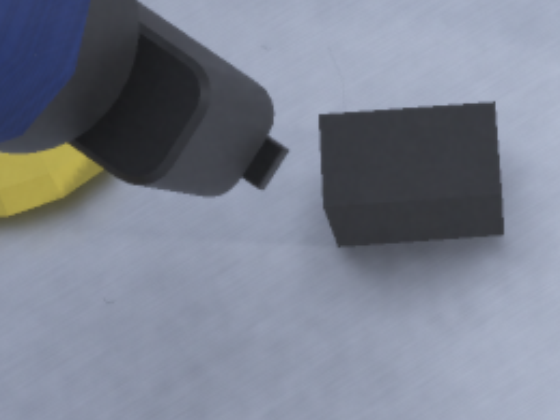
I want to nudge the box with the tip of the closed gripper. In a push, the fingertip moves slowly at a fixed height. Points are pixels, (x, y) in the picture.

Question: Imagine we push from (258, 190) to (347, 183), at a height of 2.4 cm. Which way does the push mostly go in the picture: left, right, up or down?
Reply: right

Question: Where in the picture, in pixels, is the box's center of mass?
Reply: (414, 176)

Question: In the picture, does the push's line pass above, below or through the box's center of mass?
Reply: Through it

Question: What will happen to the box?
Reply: It slides along with almost no turn.
